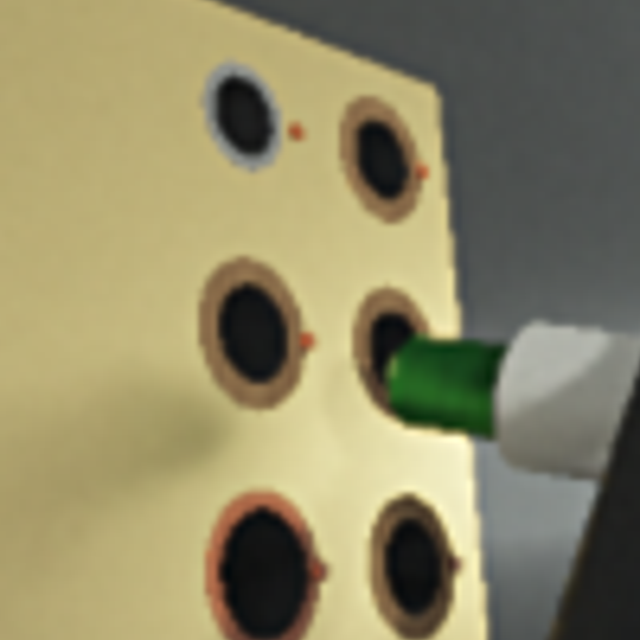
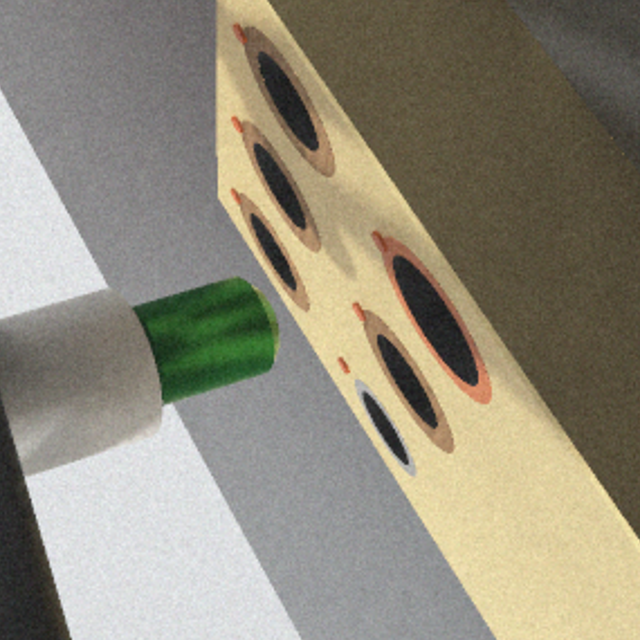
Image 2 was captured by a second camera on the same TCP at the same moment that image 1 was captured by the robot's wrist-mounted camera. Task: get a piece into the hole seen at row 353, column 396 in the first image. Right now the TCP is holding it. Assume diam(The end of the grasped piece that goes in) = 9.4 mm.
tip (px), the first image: (403, 379)
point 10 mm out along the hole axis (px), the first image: (471, 334)
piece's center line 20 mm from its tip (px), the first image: (585, 404)
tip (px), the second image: (262, 321)
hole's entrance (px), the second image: (279, 186)
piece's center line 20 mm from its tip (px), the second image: (68, 380)
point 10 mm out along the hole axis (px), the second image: (193, 233)
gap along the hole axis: 9.7 mm
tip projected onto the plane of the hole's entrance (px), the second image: (350, 271)
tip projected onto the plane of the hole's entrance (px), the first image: (327, 398)
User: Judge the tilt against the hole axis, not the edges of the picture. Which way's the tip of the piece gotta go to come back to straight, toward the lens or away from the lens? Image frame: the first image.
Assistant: Away
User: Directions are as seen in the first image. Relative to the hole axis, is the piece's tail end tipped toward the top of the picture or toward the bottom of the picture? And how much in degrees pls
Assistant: down, 19°
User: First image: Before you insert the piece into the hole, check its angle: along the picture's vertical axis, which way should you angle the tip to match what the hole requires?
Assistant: Down
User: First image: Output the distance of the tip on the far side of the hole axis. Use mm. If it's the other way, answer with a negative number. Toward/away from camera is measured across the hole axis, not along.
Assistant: -13.2
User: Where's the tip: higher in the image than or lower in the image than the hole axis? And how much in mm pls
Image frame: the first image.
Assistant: lower, 2.7 mm
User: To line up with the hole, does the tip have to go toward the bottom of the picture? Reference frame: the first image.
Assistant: no
